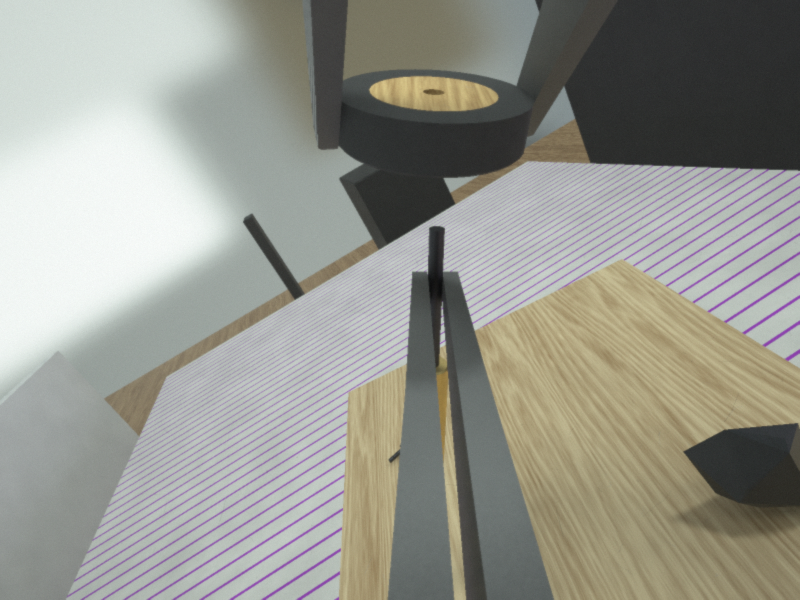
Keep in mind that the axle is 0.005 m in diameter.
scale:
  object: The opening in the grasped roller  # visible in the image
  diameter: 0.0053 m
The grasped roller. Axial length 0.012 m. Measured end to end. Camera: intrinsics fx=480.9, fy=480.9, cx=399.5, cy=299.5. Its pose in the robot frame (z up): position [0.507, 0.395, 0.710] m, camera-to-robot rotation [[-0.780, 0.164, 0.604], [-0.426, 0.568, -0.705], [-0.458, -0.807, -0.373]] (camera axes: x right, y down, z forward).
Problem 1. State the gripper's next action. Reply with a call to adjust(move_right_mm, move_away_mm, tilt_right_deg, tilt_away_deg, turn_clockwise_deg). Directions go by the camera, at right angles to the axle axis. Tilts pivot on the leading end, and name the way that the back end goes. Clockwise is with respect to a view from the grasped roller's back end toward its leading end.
adjust(2.6, 12.6, -3, 9, 0)
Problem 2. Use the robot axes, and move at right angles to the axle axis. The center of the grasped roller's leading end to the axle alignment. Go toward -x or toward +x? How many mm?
+x, 3 mm
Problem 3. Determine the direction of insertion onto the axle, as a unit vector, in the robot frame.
[0.43, 0.16, -0.89]
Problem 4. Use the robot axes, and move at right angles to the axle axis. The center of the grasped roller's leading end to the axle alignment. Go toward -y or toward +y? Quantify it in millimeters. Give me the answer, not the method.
-y, 12 mm
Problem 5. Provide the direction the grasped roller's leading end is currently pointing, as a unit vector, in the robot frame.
[0.53, 0.04, -0.85]
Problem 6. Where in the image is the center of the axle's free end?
(436, 228)
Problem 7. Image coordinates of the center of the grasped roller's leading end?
(430, 141)
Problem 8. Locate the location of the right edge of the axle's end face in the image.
(444, 228)
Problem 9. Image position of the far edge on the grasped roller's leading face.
(432, 113)
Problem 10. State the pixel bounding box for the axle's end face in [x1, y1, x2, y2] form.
[428, 225, 444, 231]
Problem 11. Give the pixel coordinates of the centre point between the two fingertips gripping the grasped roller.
(426, 136)
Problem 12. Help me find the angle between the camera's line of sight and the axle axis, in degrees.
69.8°
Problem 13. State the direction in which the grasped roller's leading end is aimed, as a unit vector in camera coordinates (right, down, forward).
[-0.04, 0.79, 0.61]
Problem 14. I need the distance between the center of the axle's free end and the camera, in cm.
15.0 cm
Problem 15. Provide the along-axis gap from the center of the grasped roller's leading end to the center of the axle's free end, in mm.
28 mm
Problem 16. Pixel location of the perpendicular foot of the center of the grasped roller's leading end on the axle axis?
(440, 133)
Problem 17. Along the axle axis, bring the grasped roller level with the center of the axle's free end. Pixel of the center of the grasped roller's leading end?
(427, 243)
